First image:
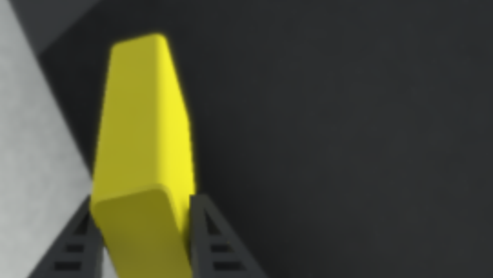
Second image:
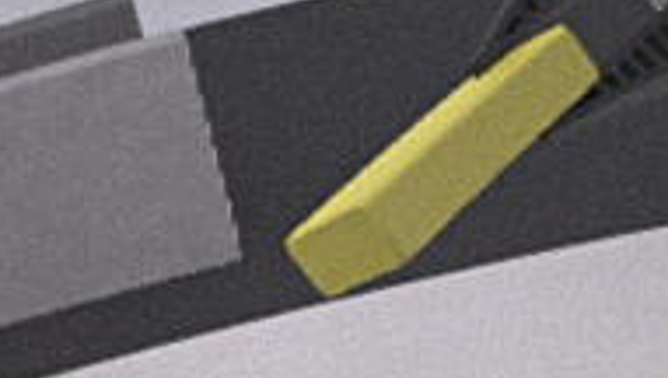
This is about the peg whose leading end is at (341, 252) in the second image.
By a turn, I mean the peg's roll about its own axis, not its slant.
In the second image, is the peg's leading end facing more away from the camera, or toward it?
toward

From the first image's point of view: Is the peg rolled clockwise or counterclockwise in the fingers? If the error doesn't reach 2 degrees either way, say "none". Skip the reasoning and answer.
counterclockwise

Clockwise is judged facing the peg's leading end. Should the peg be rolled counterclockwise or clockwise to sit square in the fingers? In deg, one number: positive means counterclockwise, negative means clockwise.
15

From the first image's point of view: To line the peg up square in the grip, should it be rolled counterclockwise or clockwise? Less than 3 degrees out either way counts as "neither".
clockwise
